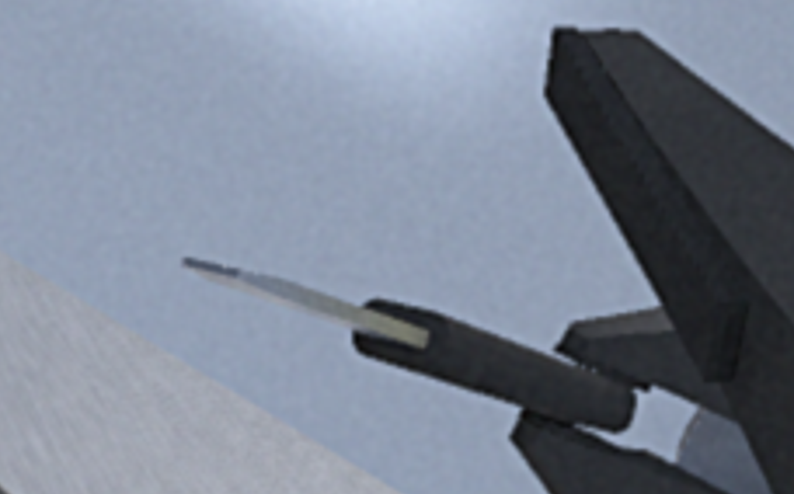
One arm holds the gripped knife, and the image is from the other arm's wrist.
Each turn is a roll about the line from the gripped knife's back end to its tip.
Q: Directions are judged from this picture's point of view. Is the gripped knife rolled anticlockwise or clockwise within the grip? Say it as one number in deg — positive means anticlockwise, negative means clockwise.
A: +14.1

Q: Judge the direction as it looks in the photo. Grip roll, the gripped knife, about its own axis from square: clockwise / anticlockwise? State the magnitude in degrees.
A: anticlockwise, 14.1°

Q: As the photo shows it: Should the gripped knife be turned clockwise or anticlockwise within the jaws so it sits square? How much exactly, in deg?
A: clockwise, 14.1°
